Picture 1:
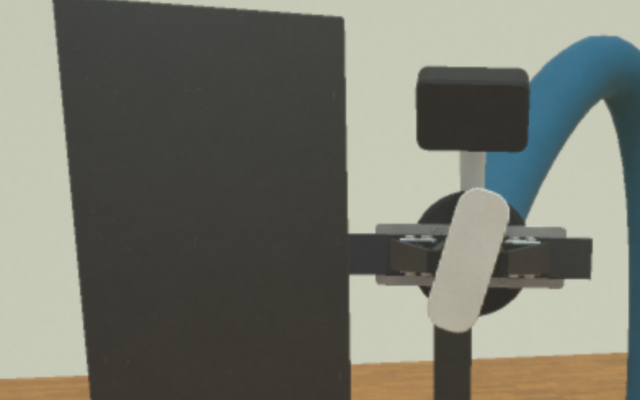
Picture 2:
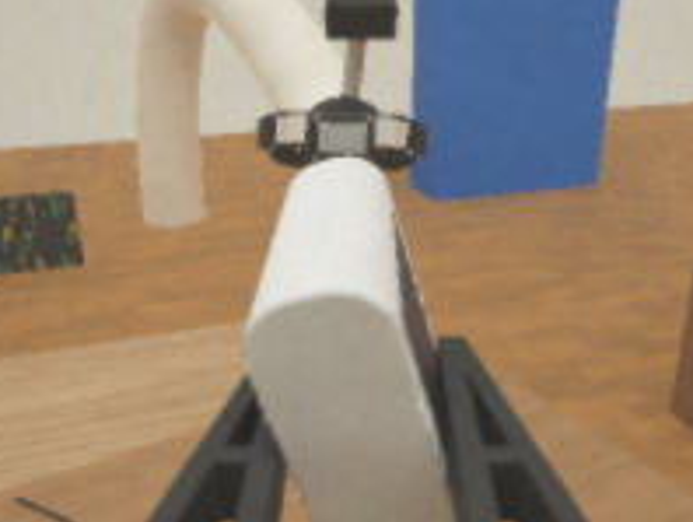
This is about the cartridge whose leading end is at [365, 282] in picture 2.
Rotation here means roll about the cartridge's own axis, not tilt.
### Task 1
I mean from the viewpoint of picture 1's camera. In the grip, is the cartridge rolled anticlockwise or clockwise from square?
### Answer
Clockwise
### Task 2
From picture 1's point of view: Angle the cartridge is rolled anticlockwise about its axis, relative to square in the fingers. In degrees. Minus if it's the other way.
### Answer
-16.6
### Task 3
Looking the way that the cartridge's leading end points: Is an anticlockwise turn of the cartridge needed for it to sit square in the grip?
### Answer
No
